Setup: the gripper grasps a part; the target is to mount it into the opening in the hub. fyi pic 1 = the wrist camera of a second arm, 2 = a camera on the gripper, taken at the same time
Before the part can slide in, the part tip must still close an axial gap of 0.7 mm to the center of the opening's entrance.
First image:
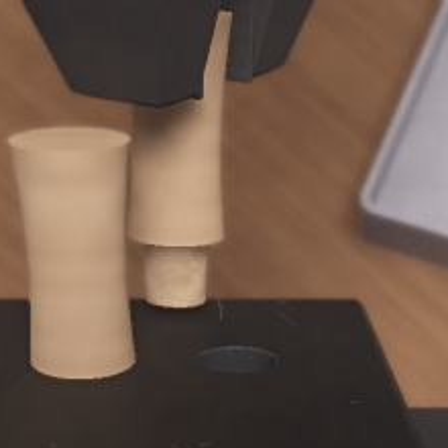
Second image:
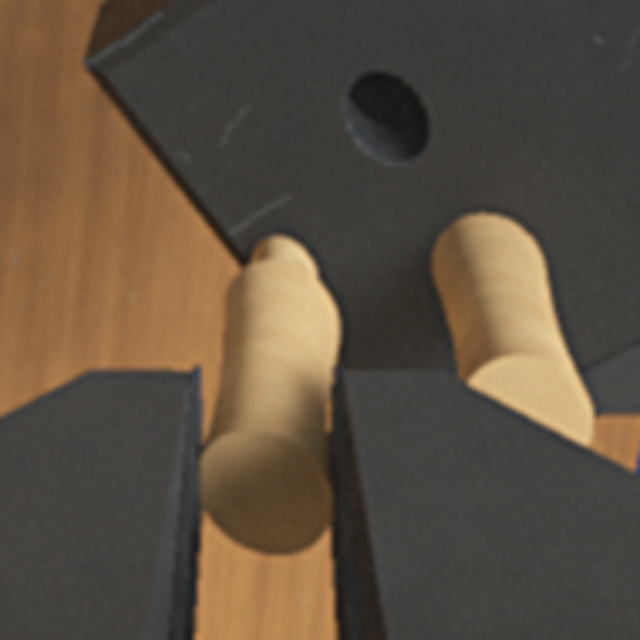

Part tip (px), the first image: [175, 299]
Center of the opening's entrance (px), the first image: [236, 359]
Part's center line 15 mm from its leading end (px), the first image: [176, 165]
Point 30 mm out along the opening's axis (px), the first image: [252, 39]
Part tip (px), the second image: [286, 273]
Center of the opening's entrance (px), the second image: [387, 118]
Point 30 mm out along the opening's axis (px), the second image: [419, 309]
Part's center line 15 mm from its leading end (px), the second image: [276, 373]
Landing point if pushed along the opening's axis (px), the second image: [286, 269]
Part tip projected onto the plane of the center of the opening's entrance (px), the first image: [175, 305]

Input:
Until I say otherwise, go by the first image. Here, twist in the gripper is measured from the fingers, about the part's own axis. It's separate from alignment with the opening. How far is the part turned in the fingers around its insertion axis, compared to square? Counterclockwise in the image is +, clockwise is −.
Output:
24°

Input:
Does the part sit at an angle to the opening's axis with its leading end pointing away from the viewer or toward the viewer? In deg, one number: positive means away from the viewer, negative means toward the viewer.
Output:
-4

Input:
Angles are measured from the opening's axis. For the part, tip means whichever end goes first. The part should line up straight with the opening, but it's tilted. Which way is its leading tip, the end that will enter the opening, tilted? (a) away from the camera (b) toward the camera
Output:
b

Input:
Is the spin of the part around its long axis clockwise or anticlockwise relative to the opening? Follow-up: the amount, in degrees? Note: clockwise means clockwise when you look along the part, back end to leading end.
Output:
10 degrees clockwise

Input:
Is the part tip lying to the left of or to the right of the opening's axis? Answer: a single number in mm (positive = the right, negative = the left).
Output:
-7

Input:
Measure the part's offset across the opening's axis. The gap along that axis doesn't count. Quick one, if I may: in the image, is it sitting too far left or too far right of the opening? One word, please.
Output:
left

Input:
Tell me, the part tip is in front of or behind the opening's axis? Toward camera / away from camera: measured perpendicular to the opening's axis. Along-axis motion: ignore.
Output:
Behind

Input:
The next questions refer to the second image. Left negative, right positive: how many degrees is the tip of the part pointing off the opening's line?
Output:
3°

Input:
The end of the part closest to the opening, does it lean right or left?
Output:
It leans right.
